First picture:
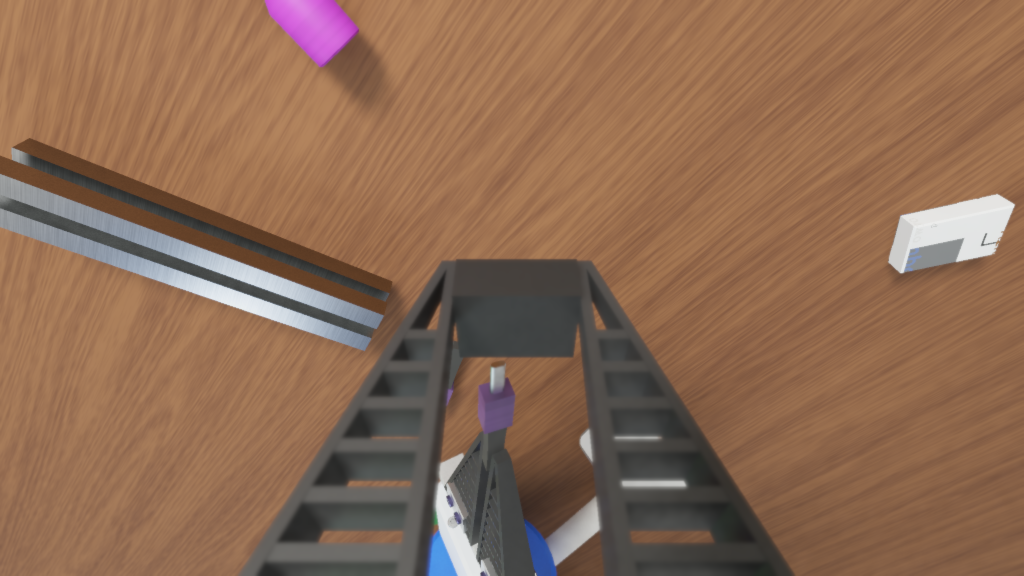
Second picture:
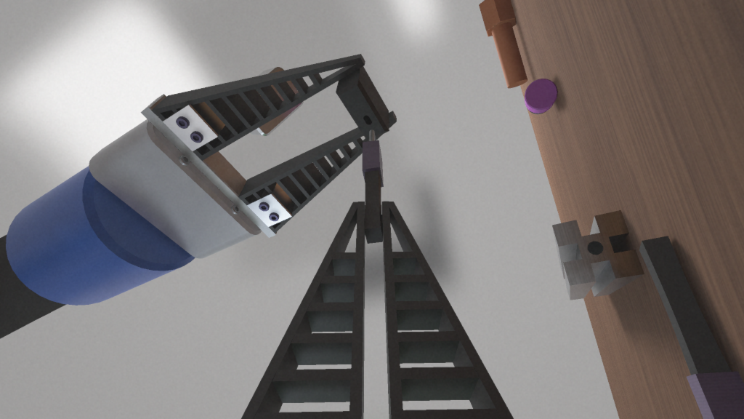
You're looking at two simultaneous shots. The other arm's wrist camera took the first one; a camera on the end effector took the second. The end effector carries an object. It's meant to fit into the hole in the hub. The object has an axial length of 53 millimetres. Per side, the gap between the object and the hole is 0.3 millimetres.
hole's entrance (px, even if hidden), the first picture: (502, 342)
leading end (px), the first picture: (498, 364)
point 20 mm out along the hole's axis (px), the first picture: (504, 390)
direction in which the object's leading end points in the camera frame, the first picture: [0.06, -0.70, -0.71]
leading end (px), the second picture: (372, 133)
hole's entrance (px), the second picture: (367, 120)
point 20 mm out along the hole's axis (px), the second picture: (365, 145)
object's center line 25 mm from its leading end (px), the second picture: (372, 174)
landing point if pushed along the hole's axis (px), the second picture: (372, 120)
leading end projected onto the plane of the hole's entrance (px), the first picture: (497, 336)
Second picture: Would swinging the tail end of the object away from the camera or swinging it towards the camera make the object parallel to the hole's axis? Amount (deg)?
3° towards
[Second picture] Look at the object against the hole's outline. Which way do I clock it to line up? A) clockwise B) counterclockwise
B
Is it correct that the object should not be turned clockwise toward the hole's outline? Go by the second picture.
Yes
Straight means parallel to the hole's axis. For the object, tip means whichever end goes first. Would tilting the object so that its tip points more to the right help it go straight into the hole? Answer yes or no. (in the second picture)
yes
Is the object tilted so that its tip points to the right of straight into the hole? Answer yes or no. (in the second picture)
no
